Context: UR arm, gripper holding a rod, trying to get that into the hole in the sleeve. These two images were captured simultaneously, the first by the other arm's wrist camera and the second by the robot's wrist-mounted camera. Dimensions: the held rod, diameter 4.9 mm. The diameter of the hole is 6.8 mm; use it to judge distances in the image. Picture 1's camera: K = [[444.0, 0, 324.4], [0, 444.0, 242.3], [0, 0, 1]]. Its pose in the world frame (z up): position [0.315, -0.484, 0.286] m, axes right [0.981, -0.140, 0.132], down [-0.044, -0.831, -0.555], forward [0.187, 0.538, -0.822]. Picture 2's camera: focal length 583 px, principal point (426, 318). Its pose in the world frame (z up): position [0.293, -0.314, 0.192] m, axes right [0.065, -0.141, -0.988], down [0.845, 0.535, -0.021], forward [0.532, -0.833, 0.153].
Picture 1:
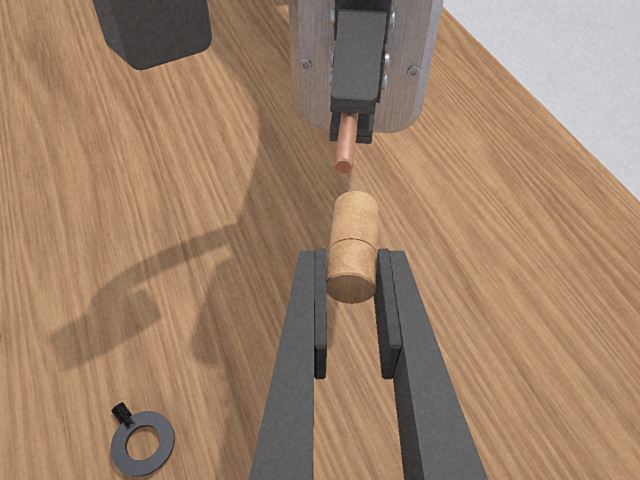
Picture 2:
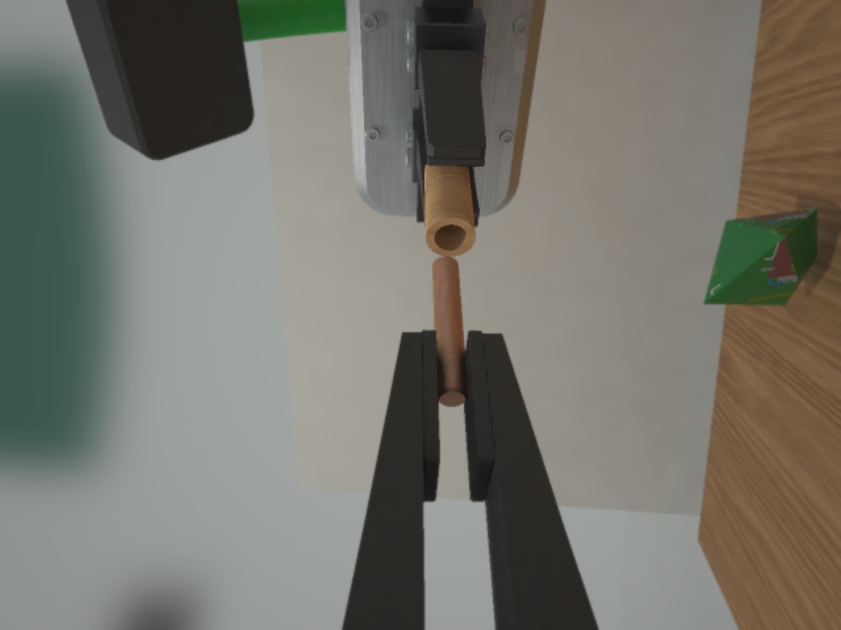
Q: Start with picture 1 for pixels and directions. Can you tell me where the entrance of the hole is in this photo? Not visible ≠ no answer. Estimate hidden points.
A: (356, 207)
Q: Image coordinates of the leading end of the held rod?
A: (343, 167)
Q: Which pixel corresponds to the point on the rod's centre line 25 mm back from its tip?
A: (349, 113)
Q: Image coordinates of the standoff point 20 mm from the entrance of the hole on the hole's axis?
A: (360, 156)
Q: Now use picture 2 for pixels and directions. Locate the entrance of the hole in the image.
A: (450, 237)
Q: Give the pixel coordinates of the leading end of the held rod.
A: (445, 264)
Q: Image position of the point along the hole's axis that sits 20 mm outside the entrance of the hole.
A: (455, 308)
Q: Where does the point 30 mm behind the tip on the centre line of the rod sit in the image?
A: (452, 398)
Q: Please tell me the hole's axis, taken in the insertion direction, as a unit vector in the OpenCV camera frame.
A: [-0.01, -0.73, 0.68]
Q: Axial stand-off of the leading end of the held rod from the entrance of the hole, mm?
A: 12.6 mm
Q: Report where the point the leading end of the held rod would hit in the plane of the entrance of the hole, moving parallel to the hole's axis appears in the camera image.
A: (443, 221)
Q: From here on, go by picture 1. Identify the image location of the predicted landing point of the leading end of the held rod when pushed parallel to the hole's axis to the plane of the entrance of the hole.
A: (339, 200)
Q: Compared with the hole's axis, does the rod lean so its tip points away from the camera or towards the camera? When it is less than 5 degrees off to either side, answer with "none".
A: none
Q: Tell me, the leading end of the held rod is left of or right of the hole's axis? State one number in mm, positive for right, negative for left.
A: -4.1
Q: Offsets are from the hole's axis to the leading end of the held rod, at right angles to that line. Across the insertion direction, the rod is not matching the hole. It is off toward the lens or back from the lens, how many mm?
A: Toward the lens, 1.7 mm.
